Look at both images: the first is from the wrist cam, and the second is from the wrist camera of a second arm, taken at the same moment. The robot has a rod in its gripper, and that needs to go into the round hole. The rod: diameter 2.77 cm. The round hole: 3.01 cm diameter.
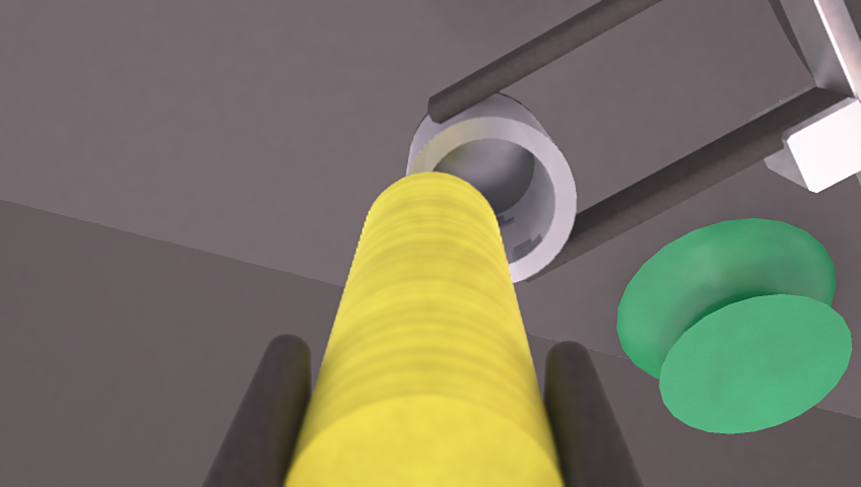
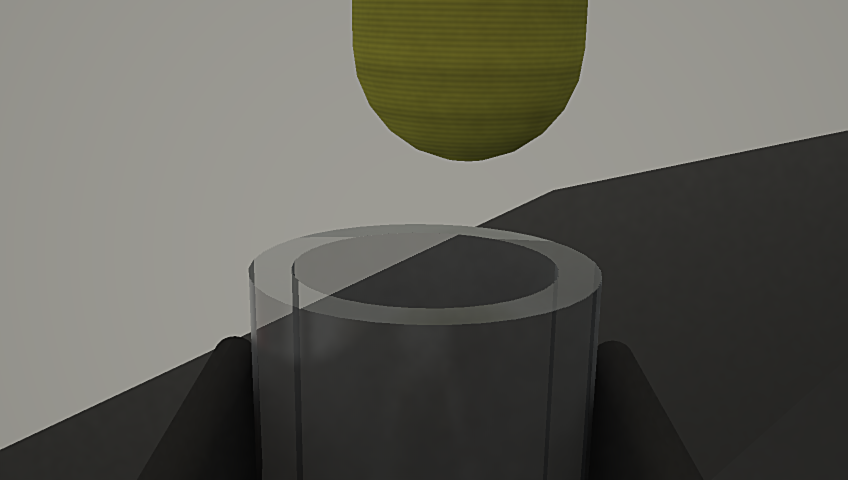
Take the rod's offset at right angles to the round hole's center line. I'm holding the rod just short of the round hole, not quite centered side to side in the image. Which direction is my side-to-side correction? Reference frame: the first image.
Rightward.

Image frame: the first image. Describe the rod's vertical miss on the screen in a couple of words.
Too far down
